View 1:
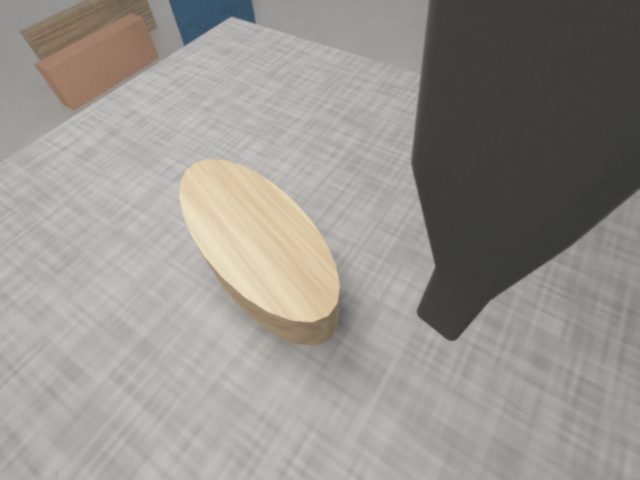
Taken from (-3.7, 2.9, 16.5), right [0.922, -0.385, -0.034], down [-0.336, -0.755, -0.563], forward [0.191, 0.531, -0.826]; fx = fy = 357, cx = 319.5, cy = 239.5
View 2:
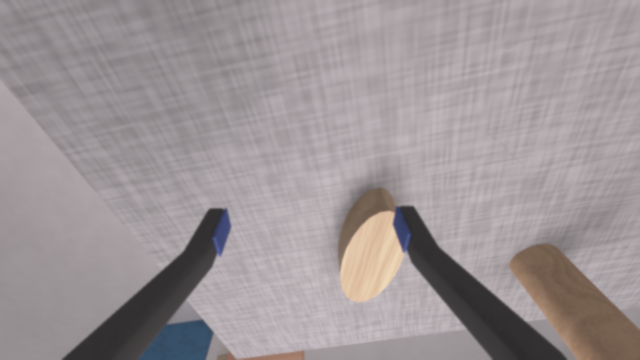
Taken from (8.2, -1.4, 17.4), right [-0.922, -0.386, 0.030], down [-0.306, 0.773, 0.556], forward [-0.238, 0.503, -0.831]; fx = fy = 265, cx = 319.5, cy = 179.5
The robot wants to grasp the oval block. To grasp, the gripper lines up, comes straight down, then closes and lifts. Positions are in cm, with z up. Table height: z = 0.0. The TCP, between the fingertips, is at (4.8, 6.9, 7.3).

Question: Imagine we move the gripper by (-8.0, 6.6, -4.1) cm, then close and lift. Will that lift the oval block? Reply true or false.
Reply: false

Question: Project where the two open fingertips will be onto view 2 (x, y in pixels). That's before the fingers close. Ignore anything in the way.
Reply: (322, 266) and (421, 264)

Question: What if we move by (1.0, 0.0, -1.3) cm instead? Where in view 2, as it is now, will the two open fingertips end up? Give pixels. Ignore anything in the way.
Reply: (217, 196) and (372, 194)

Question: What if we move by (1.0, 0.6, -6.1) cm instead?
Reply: (235, 160) and (354, 159)

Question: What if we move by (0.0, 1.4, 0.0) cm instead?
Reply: (223, 236) and (380, 233)

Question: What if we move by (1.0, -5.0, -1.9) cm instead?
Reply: (240, 106) and (419, 106)

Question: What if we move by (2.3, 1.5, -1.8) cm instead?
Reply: (191, 203) and (338, 201)

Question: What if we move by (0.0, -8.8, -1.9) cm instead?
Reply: (289, 28) and (496, 30)

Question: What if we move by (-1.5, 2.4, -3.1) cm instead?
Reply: (257, 217) and (382, 216)
